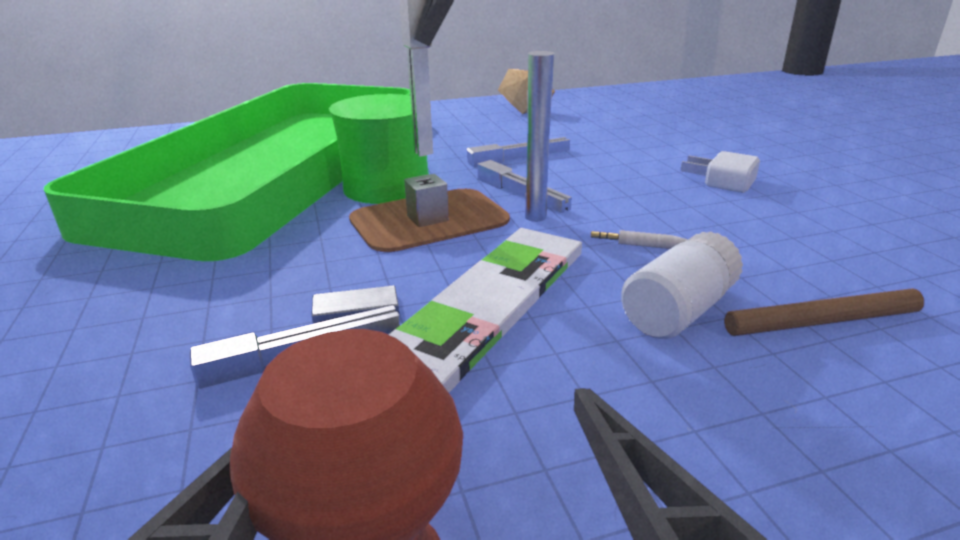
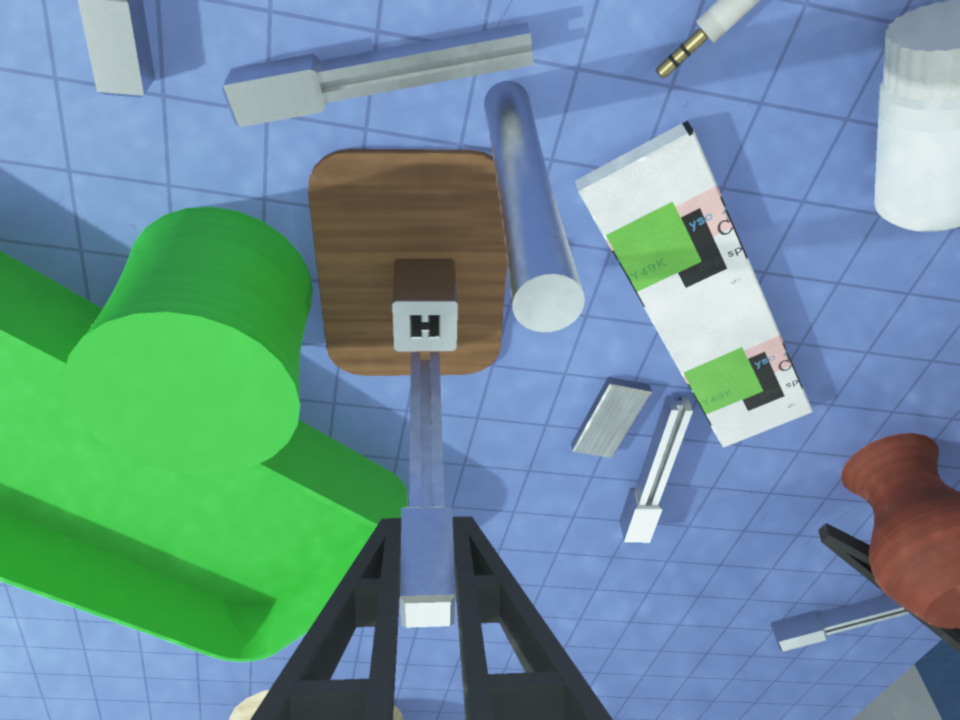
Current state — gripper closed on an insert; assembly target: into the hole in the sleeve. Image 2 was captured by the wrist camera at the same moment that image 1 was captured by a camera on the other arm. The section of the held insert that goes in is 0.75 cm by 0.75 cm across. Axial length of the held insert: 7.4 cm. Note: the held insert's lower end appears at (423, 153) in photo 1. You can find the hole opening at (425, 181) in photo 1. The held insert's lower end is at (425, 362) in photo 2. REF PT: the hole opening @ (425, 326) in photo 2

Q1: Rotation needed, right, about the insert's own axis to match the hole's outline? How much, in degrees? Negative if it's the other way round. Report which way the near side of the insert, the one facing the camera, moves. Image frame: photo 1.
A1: 0
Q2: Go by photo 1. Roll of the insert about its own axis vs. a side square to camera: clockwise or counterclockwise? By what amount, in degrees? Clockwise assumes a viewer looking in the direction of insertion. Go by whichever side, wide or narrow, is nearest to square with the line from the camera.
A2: Hard to tell from this view: somewhere between 2 degrees counterclockwise and 34 degrees counterclockwise. I'd look again from closer, or from another side.
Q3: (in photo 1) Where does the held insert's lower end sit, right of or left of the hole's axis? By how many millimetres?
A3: 0.0 mm
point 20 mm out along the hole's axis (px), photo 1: (423, 144)
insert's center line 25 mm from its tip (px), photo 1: (420, 103)
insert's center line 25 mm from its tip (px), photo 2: (426, 431)
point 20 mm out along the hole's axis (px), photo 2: (425, 375)
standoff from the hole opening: 15.3 mm
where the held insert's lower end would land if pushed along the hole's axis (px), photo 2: (424, 326)
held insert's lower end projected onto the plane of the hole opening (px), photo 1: (425, 181)
